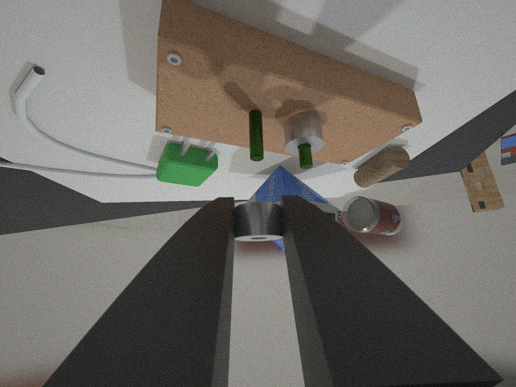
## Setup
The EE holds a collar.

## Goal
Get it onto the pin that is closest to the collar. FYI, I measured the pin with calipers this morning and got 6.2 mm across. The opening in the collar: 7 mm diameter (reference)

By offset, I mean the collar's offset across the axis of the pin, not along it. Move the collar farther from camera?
No

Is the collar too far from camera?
Yes

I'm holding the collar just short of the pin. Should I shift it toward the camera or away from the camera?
I should shift it toward the camera.
